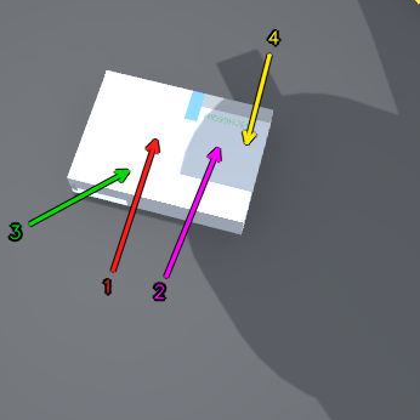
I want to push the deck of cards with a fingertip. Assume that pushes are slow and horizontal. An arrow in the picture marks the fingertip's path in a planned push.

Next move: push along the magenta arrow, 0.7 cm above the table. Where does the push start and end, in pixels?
From (166, 276) to (217, 149)

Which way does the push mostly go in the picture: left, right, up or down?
up

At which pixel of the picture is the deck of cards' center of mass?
(172, 151)

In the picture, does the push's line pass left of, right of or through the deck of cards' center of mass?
Right of it

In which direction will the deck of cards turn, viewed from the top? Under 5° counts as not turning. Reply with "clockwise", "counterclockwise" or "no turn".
counterclockwise
